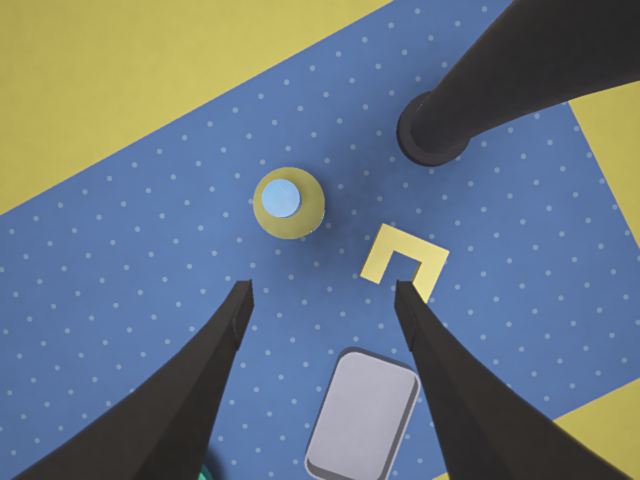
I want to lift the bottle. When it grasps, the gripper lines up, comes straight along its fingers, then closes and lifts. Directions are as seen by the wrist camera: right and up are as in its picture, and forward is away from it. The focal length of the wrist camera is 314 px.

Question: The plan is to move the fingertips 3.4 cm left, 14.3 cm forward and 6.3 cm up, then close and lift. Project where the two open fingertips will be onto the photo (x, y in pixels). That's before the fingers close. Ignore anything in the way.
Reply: (248, 185) and (310, 185)

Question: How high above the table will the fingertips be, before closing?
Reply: 15.3 cm

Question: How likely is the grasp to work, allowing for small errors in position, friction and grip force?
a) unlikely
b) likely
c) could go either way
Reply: b
